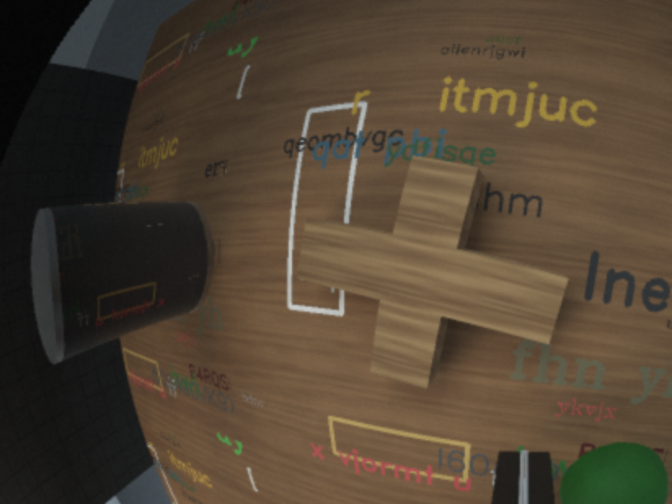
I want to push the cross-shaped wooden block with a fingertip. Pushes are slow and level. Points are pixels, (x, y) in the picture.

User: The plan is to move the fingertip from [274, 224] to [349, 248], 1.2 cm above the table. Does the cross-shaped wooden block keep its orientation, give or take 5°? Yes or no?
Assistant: Yes
